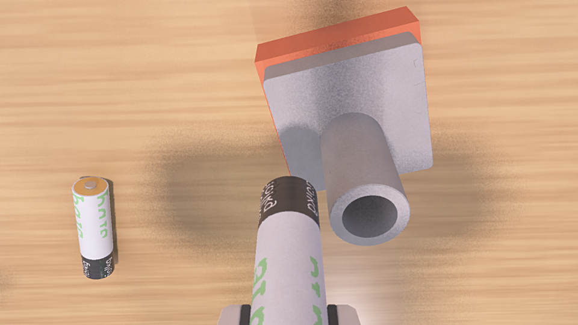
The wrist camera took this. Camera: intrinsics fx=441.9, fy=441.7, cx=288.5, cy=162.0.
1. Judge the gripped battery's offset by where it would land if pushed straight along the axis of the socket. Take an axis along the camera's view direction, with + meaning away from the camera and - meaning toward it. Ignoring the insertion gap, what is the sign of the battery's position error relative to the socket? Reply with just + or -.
-
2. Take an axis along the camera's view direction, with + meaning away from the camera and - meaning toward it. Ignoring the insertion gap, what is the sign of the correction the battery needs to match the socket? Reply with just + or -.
+
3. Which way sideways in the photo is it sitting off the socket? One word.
left
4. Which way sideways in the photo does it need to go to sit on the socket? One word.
right
